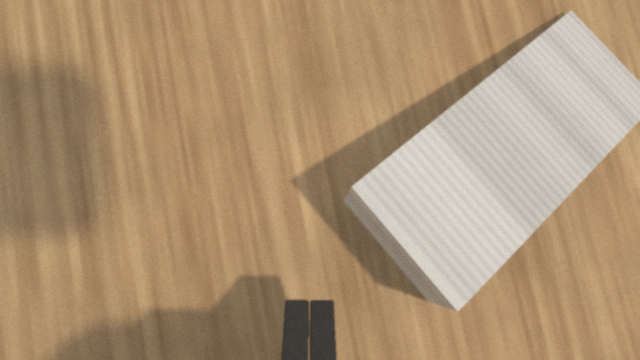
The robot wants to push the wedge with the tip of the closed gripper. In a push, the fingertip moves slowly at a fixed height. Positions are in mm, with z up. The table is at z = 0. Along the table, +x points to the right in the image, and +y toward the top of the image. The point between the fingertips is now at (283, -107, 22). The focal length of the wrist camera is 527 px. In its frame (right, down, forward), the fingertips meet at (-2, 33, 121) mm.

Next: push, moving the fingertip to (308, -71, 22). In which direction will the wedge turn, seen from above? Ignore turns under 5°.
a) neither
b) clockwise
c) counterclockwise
b
